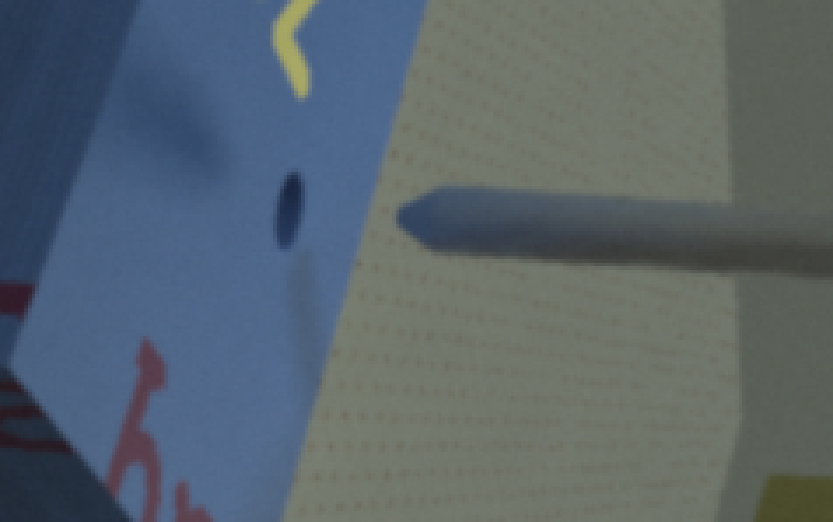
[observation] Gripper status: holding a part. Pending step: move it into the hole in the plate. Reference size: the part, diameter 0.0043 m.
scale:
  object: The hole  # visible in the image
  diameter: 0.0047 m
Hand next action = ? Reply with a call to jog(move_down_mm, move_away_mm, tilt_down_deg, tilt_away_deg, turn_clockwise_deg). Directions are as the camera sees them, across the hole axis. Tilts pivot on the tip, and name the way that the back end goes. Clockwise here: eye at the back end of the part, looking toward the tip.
jog(0.0, 0.0, -1, -1, 0)
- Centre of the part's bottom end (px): (398, 215)
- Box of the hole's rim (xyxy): [275, 172, 303, 249]
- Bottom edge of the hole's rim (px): (284, 249)
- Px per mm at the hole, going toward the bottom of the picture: 16.4
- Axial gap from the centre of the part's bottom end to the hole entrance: 6.8 mm
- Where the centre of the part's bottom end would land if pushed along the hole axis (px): (289, 210)
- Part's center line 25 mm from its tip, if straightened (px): (797, 236)
